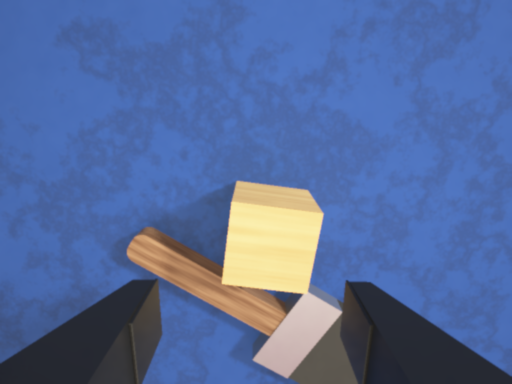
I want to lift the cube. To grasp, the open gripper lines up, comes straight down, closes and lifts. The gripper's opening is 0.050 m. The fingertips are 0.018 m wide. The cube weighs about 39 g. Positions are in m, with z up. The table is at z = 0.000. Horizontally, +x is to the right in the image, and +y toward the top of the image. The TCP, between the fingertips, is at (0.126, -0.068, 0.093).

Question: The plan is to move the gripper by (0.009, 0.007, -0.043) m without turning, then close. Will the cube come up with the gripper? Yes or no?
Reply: No

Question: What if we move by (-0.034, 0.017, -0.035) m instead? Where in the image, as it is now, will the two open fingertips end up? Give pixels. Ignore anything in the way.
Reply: (93, 208) and (227, 210)

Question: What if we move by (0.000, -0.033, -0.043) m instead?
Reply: (196, 309) and (309, 310)

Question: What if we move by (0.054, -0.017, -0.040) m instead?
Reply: (321, 281) and (440, 282)

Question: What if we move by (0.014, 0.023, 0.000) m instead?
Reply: (209, 230) and (404, 232)

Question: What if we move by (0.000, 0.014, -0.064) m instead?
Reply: (199, 194) and (306, 195)

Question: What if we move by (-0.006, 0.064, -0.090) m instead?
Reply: (192, 87) and (290, 88)

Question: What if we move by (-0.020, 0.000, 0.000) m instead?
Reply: (88, 307) and (271, 308)
